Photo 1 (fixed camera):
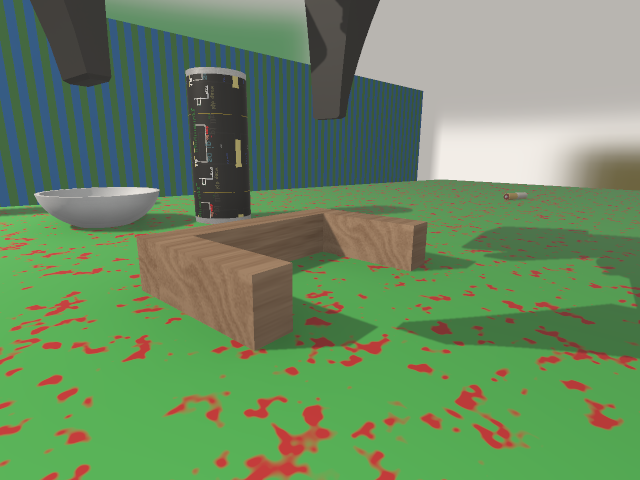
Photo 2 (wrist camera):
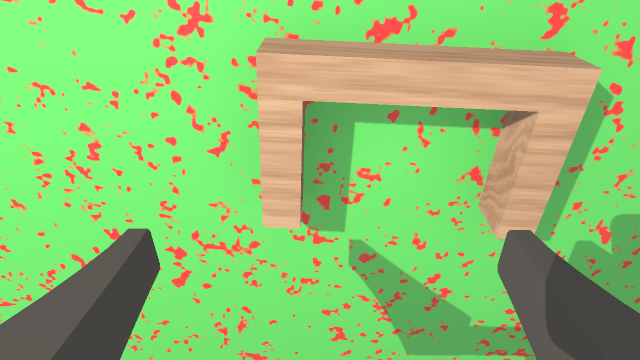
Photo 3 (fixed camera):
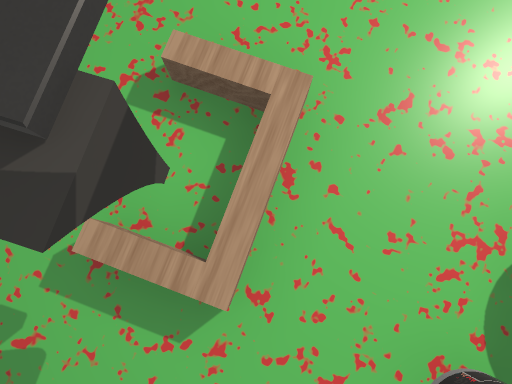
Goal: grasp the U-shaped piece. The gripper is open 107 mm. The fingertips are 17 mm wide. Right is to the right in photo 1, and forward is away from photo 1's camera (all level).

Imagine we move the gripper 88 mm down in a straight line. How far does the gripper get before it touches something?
About 81 mm
